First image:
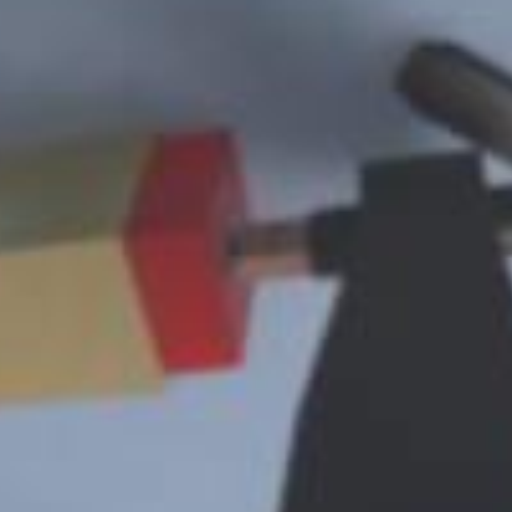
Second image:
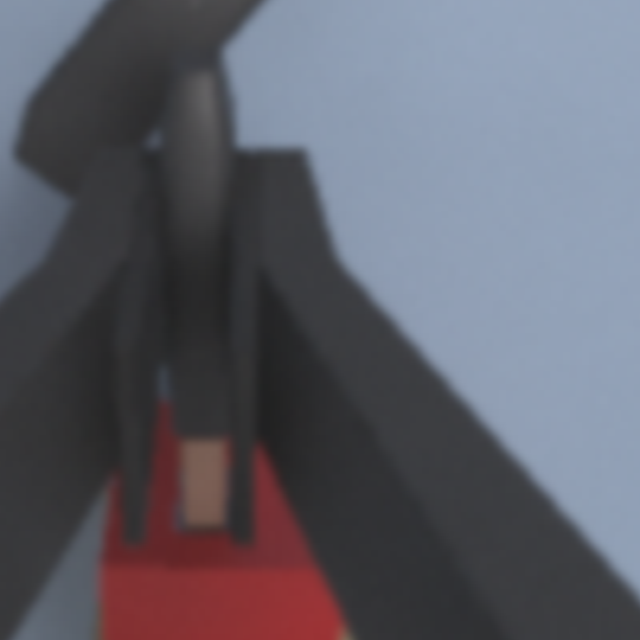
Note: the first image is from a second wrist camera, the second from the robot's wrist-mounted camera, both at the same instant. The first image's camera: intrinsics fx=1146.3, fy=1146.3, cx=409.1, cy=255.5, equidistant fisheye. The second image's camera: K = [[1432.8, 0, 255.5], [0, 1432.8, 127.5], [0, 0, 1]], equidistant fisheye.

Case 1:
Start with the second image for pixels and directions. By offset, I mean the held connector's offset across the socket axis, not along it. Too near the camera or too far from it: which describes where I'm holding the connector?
Too near the camera.
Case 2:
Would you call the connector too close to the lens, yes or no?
Yes
